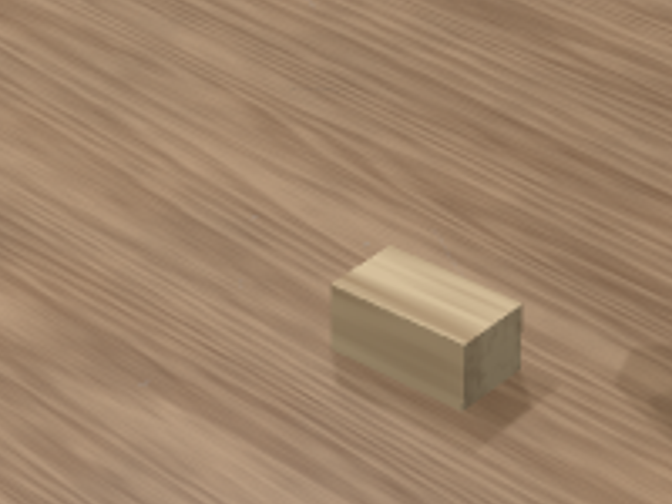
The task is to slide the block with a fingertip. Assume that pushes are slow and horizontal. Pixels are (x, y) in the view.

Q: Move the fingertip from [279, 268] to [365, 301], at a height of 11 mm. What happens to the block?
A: It slides along with almost no turn.
